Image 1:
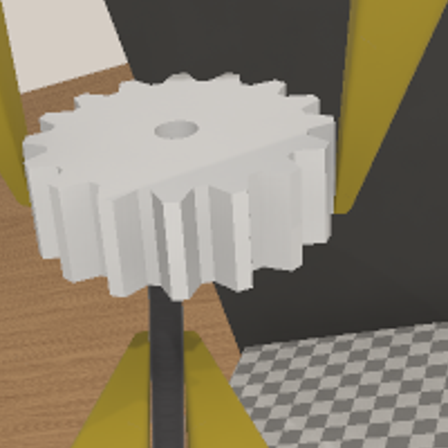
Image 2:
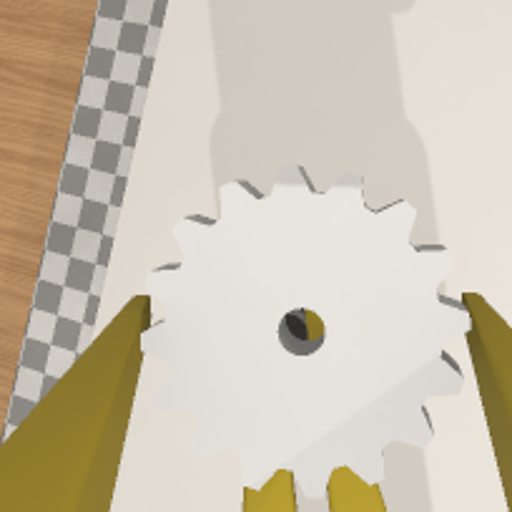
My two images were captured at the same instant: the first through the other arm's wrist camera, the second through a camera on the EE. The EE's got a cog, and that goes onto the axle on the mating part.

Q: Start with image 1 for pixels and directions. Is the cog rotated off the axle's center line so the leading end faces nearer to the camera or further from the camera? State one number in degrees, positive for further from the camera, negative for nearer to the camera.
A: +5
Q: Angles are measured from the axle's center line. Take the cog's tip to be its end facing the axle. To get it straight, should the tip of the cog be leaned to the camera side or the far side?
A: Lean it 5° to the camera side.
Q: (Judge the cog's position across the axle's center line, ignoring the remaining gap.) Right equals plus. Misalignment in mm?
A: 2.9 mm
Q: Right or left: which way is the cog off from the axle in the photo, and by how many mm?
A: Right, 2.9 mm
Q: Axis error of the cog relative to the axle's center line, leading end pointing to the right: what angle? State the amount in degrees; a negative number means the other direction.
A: +4
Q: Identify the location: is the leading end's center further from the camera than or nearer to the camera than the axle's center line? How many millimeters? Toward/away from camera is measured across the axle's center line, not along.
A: 1.7 mm further
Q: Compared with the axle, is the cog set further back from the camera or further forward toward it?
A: Further back
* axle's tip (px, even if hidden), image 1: (164, 239)
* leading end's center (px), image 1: (183, 218)
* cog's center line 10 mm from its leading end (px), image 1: (178, 157)
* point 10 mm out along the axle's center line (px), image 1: (163, 176)
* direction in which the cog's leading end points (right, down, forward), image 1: [0.09, 0.85, 0.52]
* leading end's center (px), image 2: (307, 319)
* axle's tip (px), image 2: (289, 332)
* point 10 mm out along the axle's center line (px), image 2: (288, 334)
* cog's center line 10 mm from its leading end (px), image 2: (303, 328)
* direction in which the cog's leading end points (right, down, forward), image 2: [0.12, -0.02, 0.99]
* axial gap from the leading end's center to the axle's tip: 2.6 mm
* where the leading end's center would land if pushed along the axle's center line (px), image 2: (307, 318)
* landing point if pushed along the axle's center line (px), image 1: (184, 234)
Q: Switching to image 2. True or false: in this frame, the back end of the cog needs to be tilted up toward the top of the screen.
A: True
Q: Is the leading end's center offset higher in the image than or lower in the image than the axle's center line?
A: higher
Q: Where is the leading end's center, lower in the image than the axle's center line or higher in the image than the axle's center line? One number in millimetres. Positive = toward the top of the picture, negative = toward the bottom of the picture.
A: +2.0
